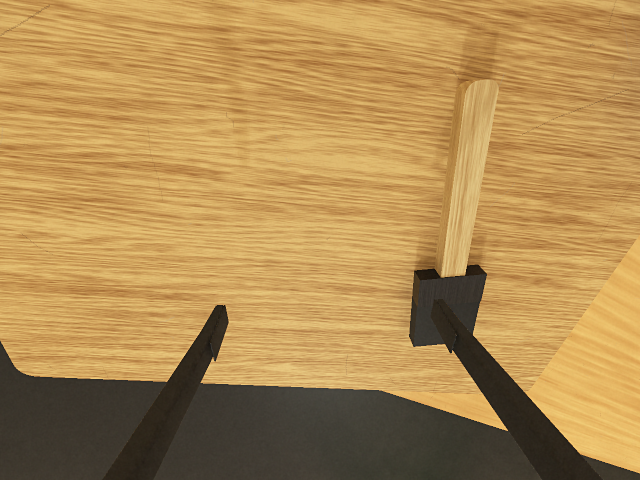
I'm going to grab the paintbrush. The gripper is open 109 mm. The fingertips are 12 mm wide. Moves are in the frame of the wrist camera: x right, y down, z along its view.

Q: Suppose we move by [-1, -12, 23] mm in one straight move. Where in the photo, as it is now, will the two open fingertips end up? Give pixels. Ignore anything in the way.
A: [238, 283] and [415, 278]

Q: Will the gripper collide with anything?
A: No.
